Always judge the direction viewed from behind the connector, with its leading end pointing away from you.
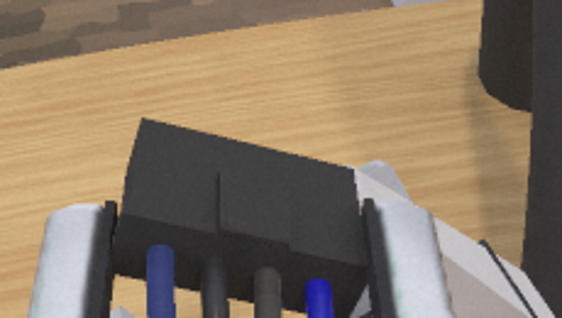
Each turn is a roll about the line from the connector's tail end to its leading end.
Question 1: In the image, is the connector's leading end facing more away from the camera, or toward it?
away

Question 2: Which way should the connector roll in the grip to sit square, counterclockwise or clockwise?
counterclockwise
